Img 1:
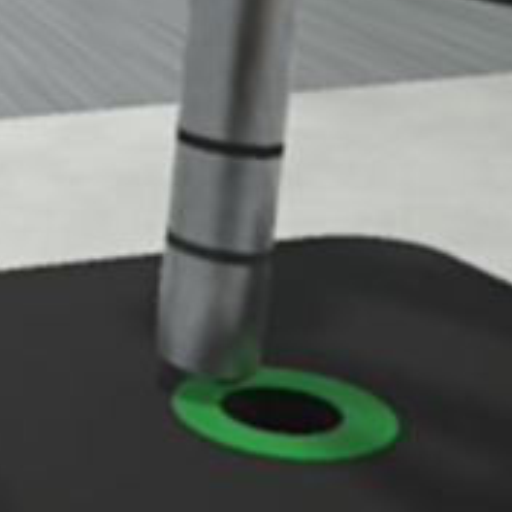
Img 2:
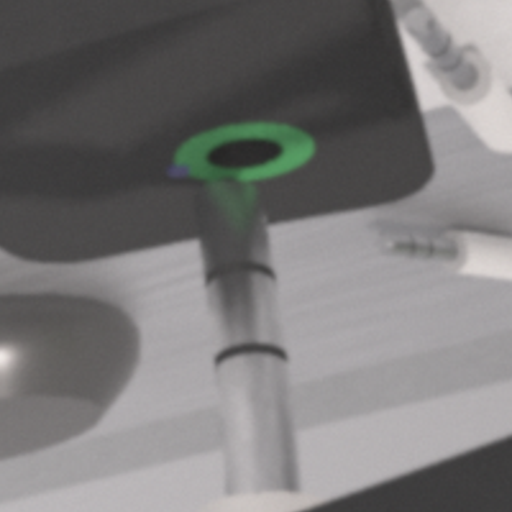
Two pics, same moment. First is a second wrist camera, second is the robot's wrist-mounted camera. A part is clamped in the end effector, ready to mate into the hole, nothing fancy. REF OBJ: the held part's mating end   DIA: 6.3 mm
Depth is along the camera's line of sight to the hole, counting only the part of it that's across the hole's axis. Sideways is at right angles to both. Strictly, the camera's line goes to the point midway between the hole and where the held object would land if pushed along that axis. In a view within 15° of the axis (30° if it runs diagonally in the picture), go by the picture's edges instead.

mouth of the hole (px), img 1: (279, 410)
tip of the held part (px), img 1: (204, 370)
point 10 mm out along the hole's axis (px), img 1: (261, 268)
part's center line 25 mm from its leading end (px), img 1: (241, 25)
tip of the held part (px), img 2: (225, 190)
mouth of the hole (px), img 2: (244, 153)
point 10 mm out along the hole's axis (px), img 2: (264, 263)
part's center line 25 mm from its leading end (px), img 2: (260, 455)
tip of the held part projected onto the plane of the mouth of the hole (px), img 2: (222, 172)
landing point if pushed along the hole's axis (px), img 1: (207, 393)
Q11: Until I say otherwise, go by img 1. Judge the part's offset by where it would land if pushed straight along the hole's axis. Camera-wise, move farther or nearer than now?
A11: Nearer
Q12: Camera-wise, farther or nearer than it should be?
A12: Farther
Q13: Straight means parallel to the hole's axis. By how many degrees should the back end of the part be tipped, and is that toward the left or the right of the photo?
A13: 11°, toward the left.
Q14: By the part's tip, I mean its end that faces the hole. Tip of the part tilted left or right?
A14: Left
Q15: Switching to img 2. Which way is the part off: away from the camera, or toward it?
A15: away
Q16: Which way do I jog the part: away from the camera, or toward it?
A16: toward
